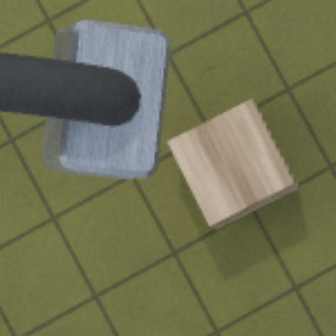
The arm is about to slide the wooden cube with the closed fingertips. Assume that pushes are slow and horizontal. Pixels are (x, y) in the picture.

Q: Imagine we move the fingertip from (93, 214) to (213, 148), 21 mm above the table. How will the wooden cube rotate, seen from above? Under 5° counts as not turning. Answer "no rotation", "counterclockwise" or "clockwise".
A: clockwise
